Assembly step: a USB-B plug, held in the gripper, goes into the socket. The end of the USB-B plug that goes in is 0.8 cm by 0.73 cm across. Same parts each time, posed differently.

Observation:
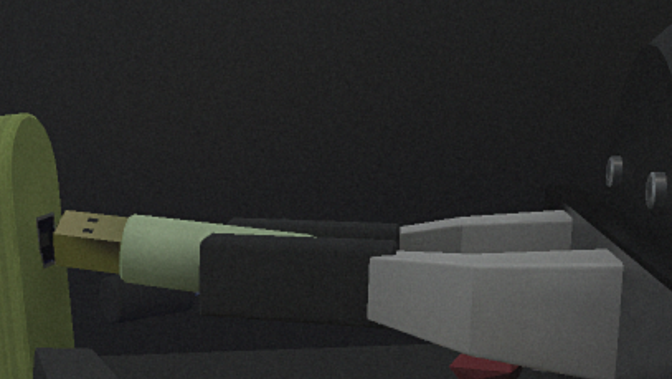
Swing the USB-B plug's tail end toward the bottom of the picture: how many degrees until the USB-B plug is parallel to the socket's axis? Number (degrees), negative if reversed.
-11

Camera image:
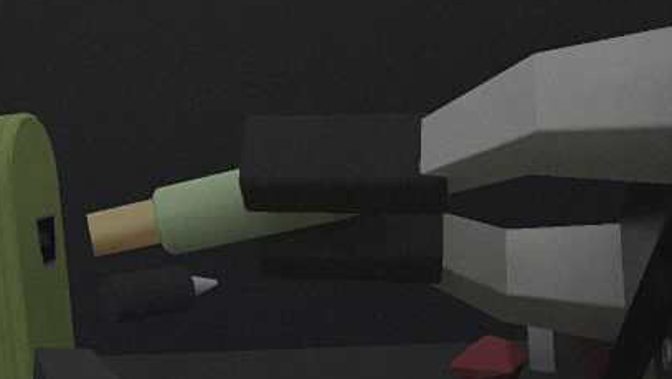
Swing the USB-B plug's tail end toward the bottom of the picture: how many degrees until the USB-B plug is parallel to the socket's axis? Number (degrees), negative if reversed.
9

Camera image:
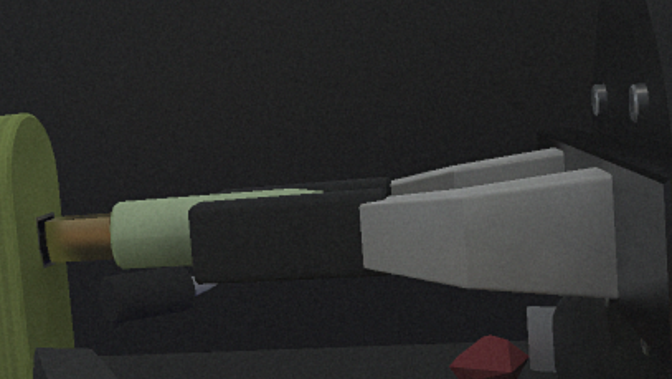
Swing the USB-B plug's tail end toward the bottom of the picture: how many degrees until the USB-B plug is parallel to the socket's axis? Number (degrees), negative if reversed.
0

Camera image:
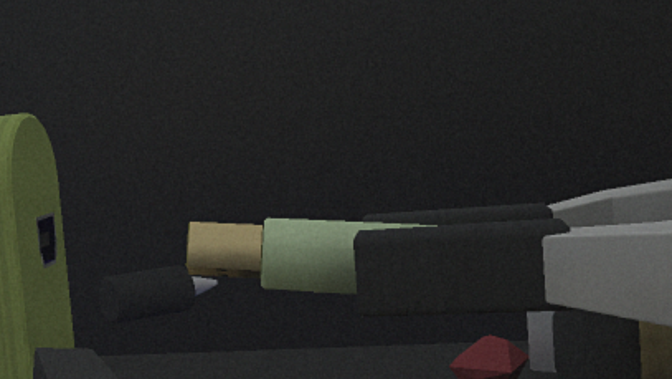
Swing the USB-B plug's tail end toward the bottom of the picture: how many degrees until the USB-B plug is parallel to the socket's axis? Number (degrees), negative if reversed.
-7
